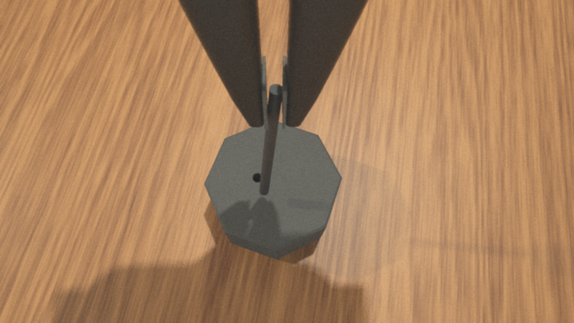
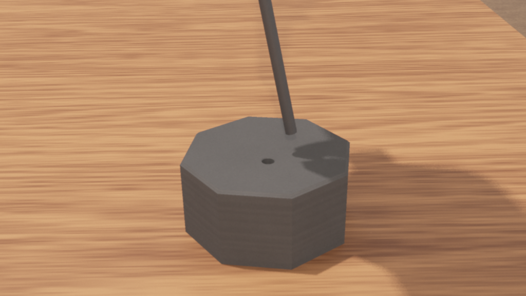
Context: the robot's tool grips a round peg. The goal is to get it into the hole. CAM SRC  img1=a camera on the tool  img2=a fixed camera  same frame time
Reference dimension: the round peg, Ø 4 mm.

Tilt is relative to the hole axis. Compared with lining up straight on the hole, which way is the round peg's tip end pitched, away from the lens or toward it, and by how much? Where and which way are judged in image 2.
Toward the lens, 2°
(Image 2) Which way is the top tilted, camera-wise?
Away from the camera.
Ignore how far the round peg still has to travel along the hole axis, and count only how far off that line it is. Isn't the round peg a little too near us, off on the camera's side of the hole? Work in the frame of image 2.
No
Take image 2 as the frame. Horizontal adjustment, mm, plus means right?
-7.9 mm
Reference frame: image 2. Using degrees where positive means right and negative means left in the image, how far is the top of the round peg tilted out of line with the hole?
-11°
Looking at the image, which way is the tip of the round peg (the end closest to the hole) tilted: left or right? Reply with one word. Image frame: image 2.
right
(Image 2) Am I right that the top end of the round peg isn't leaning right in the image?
Yes
